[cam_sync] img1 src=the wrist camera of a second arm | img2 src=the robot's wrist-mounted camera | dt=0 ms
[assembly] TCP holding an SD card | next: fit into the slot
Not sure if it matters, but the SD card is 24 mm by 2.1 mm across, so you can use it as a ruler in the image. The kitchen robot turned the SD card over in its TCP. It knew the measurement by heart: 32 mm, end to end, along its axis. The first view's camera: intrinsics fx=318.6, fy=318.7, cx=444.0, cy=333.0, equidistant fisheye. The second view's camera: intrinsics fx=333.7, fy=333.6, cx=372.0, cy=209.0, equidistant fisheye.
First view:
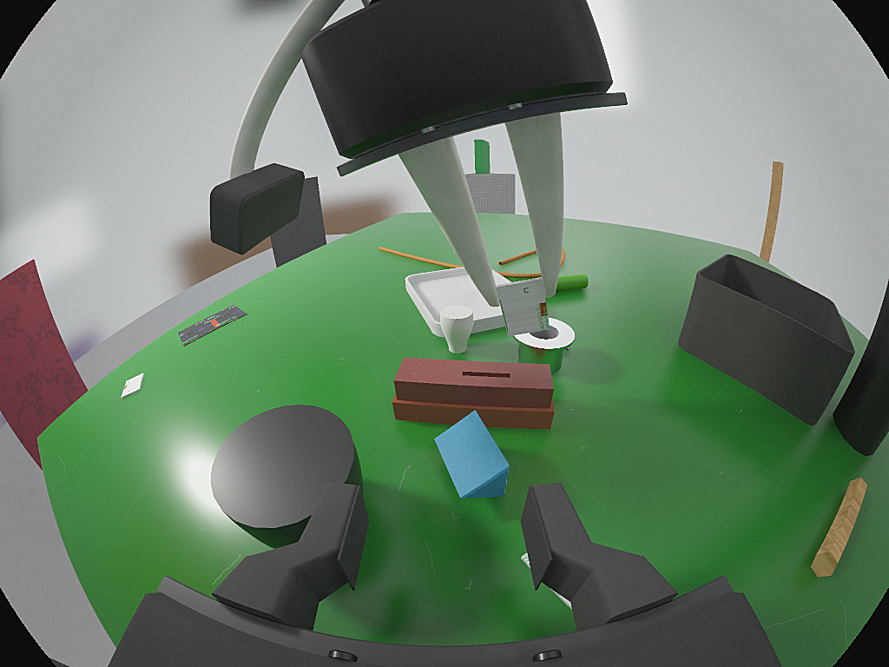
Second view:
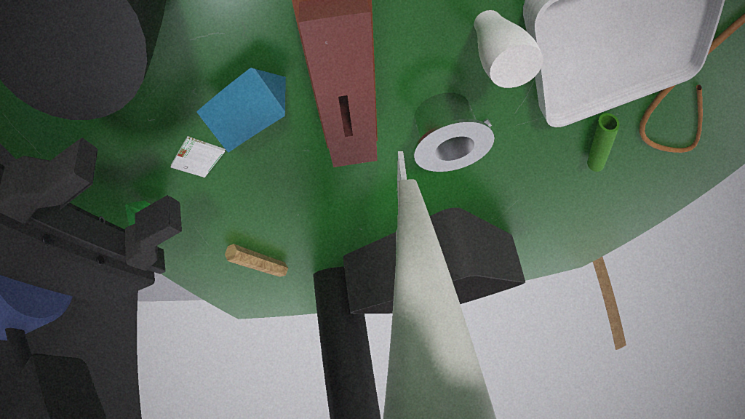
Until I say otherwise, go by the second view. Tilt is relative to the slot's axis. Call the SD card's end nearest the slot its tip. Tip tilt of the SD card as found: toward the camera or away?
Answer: As found, the tip is tilted 15° away from the camera.

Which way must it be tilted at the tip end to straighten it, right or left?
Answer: left

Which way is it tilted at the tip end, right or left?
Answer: right

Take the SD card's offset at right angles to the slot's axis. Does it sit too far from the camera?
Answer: Yes.

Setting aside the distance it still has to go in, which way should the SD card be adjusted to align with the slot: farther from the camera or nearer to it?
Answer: Nearer

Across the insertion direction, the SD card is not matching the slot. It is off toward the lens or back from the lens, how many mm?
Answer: Back from the lens, 24 mm.

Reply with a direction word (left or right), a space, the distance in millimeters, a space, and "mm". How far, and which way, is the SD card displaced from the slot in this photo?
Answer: right 18 mm
